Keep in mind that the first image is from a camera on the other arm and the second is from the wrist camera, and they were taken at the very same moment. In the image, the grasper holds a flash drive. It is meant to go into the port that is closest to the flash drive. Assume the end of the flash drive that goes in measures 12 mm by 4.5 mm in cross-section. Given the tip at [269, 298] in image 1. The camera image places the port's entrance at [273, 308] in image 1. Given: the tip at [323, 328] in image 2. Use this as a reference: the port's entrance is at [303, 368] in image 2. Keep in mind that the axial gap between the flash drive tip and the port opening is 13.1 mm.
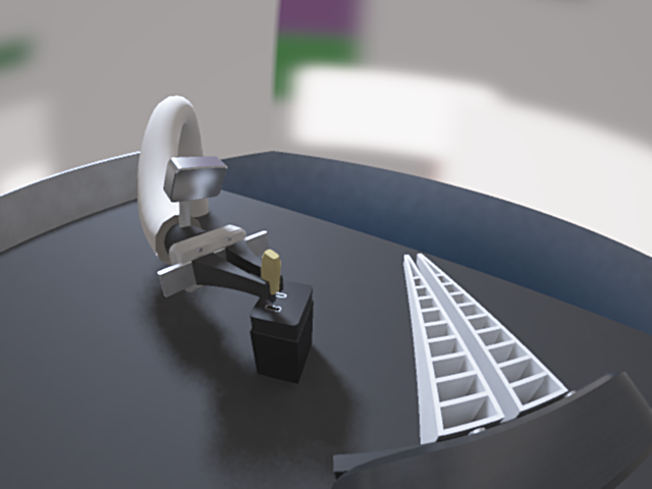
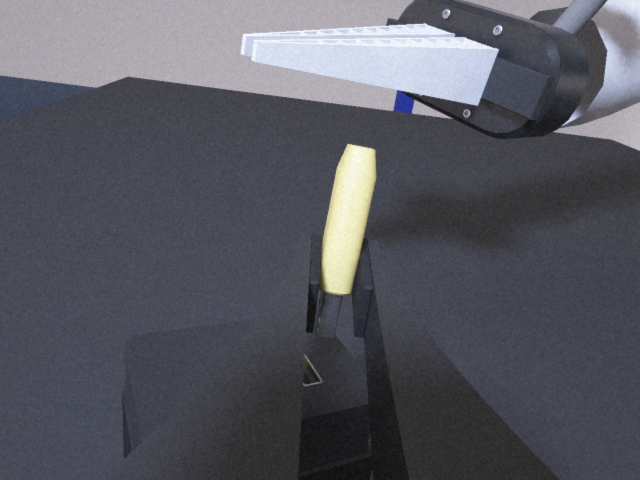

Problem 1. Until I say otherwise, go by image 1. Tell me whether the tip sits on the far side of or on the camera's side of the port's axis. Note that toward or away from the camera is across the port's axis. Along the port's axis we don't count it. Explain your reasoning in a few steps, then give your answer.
Image 1: tip at [269, 298], port at [273, 308]
Image 2: tip at [323, 328], port at [303, 368]
Let g be the gap along the axis, d the offset away from image 1's camera, and s the offset to the right in image 1
s ≈ -2.7 mm
In image 1 it looks 8.4 mm out along the axis: 0.77 g + 0.64 d = 8.4
In image 2 it looks 10.6 mm out along the axis: 0.79 g - 0.48 d + 0.38 s = 10.6
Solving: g = 13.1 mm, d = -2.6 mm
So: Camera's side
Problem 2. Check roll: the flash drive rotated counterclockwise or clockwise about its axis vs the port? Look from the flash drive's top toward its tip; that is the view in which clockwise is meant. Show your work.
Across its tip, its midline runs from [264, 294] to [274, 302]
Matched to the port, that would run from [262, 296] to [276, 300]
So it's rolled about 26° clockwise
So: Clockwise
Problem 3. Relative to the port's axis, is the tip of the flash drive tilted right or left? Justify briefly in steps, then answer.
Tip at [269, 298]
30 mm back along its center line: [270, 271]
If it were straight, that would be at [267, 267]
The difference has a component of 3.3 px right
At about 1.32 px/mm, that's 3.3 / 1.32 = 2.5 mm
Its top leans asin(2.5 / 30) = 5° that way, so its tip points left
So: Left
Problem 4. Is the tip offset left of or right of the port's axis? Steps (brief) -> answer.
Tip at [269, 298], port at [273, 308]
Gap along the axis ≈ 13.1 mm
Pushed straight in, it lands at [270, 310]
Its miss has a component of 3.1 px left
Scale that way ≈ 1.17 px/mm
Offset = 3.1 / 1.17 = 2.6 mm
So: Left
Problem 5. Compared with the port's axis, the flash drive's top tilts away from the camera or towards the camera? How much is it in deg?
10° towards
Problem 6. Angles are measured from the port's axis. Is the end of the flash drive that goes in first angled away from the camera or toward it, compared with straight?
away
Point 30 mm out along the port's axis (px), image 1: [271, 279]
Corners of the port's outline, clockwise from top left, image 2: [286, 356], [302, 353], [321, 381], [304, 385]
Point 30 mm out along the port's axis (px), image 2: [318, 269]
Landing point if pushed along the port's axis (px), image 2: [317, 369]
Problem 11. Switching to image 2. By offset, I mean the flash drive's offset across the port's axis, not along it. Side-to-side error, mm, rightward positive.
3.7 mm
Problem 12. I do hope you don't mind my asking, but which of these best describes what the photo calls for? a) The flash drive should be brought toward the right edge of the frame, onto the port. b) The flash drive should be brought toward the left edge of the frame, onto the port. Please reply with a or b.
b
